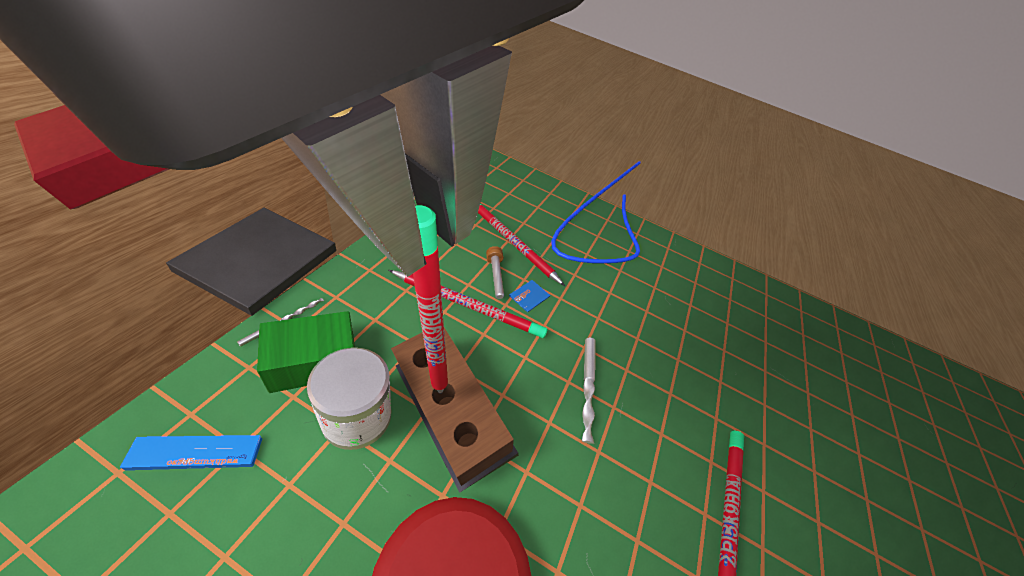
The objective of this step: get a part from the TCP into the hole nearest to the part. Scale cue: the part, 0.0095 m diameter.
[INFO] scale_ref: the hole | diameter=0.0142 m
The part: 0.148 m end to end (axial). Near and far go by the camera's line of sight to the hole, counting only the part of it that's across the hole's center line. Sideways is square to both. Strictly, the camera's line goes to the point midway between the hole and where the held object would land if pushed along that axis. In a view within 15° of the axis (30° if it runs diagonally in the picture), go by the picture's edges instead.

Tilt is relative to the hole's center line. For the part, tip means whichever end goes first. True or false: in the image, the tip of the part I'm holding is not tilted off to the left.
False

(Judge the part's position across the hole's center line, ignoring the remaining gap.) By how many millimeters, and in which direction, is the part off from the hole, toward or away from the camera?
2.6 mm toward the camera

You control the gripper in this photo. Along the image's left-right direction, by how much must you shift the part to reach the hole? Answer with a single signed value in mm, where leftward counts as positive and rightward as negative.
-1.4 mm

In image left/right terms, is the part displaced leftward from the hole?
Yes
